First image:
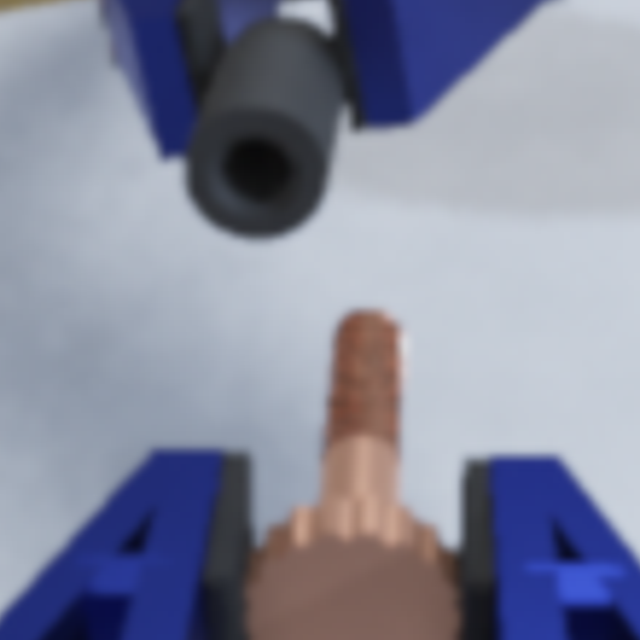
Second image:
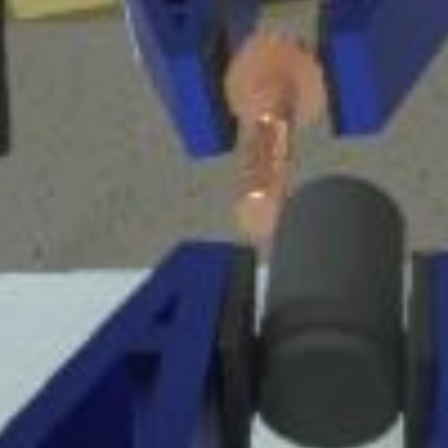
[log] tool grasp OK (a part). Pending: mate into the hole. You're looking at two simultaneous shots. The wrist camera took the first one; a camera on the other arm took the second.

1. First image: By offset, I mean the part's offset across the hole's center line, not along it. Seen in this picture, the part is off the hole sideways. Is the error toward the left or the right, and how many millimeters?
Toward the right, 12 mm
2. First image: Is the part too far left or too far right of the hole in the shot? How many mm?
Right, 12 mm
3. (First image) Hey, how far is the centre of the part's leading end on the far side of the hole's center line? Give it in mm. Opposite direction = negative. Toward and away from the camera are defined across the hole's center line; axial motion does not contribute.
5
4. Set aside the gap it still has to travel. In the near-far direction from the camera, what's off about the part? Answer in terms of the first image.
It's too far from the camera.
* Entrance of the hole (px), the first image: (255, 175)
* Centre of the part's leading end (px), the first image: (368, 336)
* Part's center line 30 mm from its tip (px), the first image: (356, 556)
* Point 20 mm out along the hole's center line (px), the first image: (225, 276)
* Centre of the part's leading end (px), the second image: (260, 214)
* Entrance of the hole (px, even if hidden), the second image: (340, 231)
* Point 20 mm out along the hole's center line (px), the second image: (347, 136)
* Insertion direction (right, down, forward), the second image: [-0.02, 0.56, -0.82]
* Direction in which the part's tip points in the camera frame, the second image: [0.01, 0.55, -0.83]
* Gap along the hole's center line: 17 mm
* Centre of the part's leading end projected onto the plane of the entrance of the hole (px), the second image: (246, 298)
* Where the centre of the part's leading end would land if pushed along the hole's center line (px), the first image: (378, 248)
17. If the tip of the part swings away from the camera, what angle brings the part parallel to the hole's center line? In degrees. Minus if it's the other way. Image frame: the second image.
1
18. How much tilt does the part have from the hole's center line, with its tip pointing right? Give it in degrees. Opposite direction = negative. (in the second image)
1
